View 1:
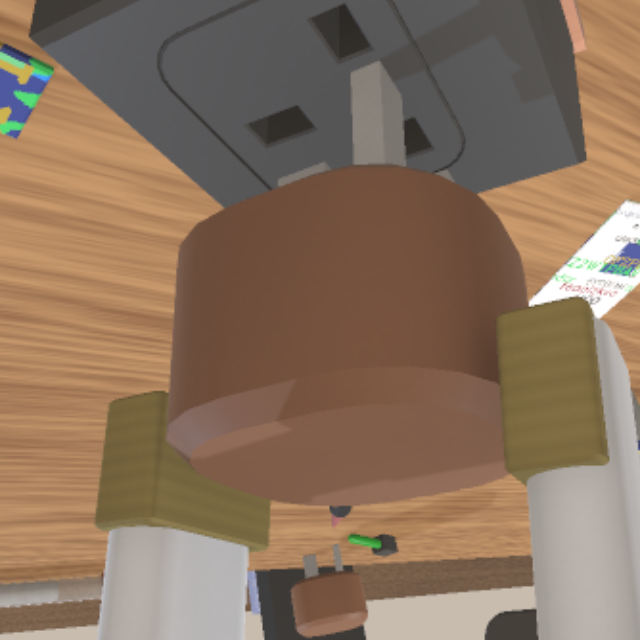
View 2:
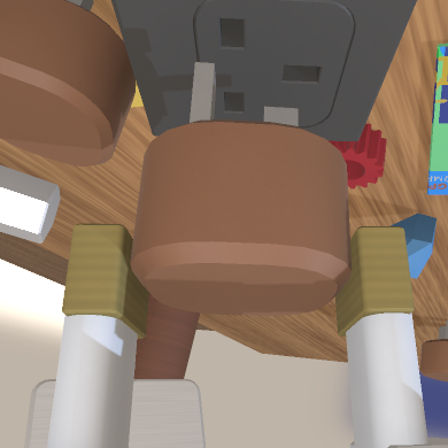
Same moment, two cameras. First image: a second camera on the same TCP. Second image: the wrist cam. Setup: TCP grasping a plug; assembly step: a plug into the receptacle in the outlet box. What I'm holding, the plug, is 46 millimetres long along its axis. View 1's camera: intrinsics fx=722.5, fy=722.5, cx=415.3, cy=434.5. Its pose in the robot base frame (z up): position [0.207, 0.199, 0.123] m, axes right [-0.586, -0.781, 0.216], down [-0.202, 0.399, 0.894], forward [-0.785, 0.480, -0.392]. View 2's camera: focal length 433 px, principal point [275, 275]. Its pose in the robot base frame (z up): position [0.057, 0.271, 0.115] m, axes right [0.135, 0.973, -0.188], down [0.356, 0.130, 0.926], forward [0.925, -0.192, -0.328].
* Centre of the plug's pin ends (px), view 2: [249, 109]

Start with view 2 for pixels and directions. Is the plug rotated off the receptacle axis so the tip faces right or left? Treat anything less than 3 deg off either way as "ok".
ok
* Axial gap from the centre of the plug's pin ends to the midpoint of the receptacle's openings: 10.8 mm
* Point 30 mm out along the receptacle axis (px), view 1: [318, 285]
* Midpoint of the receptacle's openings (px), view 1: [322, 112]
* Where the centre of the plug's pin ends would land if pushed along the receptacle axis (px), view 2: [249, 73]

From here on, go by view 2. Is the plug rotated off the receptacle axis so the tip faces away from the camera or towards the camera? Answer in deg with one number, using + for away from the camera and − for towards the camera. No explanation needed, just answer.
0.1
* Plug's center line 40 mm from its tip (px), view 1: [361, 417]
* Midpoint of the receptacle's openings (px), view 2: [271, 73]
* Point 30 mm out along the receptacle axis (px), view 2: [273, 179]
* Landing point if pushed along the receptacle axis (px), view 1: [353, 99]

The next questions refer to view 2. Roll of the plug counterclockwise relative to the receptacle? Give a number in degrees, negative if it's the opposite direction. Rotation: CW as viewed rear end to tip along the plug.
0.3
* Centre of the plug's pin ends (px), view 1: [352, 159]
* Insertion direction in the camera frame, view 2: [-0.02, -0.95, 0.32]

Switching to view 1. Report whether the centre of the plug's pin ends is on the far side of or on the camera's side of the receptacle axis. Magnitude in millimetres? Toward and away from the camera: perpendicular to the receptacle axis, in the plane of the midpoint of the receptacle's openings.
Camera's side, 3.0 mm

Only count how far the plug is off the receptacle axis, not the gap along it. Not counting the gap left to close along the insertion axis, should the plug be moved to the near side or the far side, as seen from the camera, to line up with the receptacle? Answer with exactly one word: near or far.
far
